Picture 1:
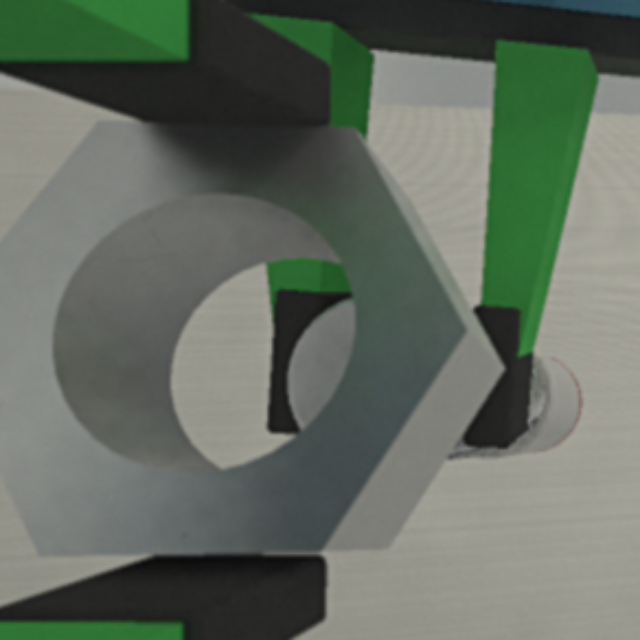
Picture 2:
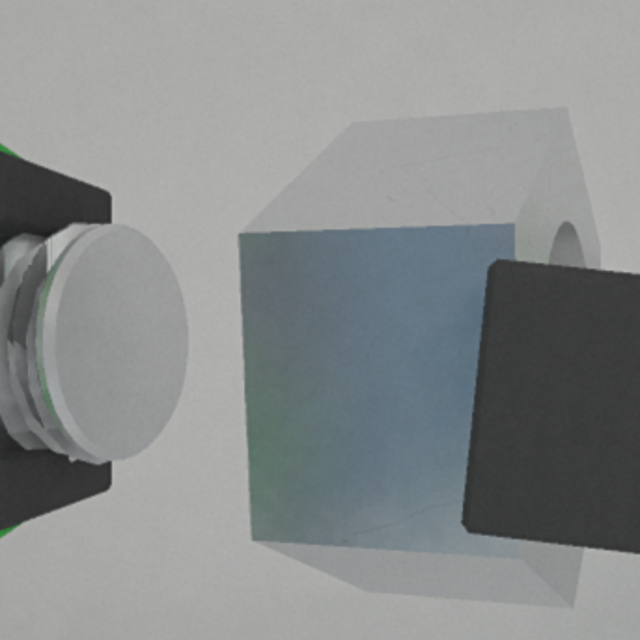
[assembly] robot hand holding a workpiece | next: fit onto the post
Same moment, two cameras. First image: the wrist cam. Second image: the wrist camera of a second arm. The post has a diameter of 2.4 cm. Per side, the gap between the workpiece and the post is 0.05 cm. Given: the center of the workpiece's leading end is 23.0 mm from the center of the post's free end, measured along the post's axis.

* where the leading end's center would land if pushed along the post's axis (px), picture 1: (362, 378)
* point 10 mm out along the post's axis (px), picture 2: (226, 342)
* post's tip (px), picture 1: (377, 379)
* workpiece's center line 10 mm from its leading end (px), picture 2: (457, 362)
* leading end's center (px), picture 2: (356, 361)
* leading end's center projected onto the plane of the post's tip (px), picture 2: (130, 361)
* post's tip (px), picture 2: (130, 342)
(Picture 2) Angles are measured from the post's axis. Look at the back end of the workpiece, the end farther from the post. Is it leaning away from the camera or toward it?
Toward it
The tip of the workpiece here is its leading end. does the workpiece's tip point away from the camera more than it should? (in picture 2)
yes
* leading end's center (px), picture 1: (294, 368)
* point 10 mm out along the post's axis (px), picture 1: (352, 375)
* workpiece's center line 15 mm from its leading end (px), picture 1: (233, 341)
